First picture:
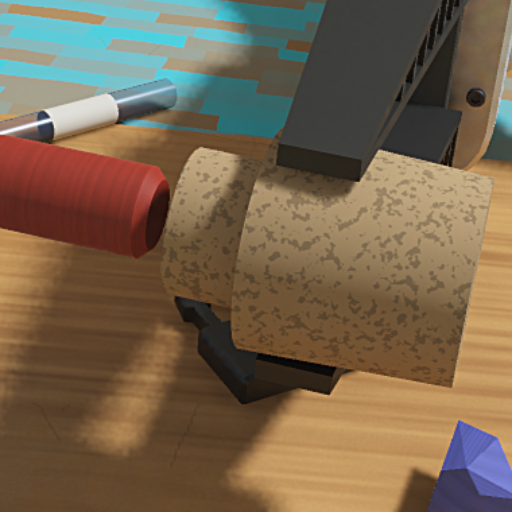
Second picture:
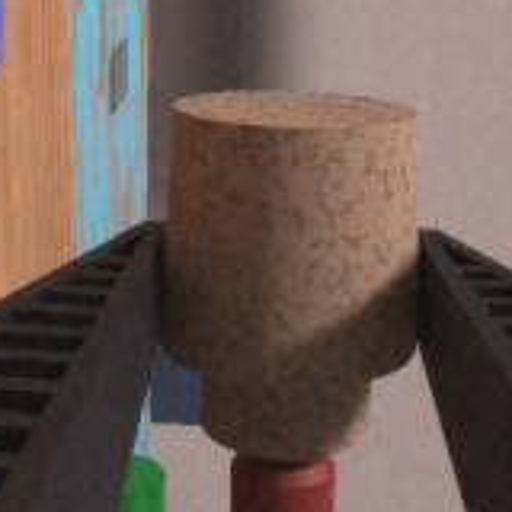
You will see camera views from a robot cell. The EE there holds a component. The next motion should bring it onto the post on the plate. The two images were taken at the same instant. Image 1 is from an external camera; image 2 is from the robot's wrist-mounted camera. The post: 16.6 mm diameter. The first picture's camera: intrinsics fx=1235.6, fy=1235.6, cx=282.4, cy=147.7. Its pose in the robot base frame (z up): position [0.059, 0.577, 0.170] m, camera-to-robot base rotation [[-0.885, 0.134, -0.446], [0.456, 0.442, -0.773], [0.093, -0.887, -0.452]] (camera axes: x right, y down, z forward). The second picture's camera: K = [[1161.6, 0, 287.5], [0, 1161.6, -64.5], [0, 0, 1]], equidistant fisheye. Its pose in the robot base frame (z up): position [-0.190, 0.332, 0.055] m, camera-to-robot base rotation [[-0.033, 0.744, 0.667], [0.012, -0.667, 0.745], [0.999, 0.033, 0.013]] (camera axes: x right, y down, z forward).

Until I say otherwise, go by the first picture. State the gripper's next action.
It's lined up and straight, so push it straight on.

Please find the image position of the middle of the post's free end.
(157, 214)

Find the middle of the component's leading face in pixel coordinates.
(185, 220)

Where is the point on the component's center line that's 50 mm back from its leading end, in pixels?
(469, 281)

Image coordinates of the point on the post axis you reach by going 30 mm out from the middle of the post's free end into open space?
(323, 250)

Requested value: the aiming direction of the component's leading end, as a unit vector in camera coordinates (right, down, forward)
[-0.96, -0.19, 0.18]

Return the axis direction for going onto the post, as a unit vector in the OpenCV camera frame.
[-0.96, -0.19, 0.18]

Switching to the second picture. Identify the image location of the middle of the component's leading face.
(285, 425)

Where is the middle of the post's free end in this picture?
(283, 454)

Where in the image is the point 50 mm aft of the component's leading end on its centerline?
(295, 112)

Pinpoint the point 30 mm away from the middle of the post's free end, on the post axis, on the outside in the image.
(290, 275)

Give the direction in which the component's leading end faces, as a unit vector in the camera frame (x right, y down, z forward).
[-0.03, 1.00, 0.00]

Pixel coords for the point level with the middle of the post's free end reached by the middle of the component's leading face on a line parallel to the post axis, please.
(283, 454)

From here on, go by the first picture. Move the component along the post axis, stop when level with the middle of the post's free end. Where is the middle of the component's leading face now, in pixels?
(157, 214)

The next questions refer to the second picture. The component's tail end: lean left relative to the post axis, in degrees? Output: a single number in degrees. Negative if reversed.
0
